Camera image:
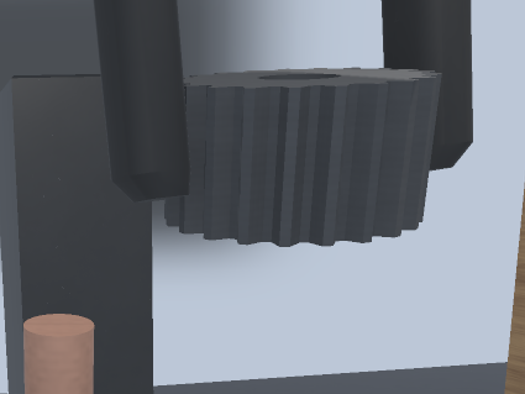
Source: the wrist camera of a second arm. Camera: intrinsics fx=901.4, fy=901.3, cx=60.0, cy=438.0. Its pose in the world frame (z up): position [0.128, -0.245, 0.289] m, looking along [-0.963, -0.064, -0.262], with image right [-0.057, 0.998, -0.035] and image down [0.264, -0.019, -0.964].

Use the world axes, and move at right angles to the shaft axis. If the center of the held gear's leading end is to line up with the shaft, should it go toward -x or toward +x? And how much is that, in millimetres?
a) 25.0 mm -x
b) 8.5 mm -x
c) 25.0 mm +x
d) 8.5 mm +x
d

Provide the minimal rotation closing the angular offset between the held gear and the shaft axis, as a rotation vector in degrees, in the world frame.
[-2, 0, 0]

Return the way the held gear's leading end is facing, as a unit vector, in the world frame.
[-0.17, 0.00, -0.98]

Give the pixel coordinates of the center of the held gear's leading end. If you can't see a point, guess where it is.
(289, 217)

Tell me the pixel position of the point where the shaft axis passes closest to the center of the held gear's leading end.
(58, 236)

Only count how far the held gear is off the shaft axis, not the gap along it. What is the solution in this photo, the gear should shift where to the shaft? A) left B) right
A

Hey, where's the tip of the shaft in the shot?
(58, 324)

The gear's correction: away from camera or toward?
Toward the camera.

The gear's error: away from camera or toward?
Away from the camera.

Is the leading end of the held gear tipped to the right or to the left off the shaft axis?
Right

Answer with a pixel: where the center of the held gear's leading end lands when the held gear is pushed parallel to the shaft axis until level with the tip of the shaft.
(280, 300)

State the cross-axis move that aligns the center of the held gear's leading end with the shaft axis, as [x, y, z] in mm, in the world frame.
[8.5, -20.6, -0.6]

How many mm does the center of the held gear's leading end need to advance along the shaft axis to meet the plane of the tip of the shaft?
7.8 mm

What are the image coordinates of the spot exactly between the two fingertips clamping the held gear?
(297, 184)
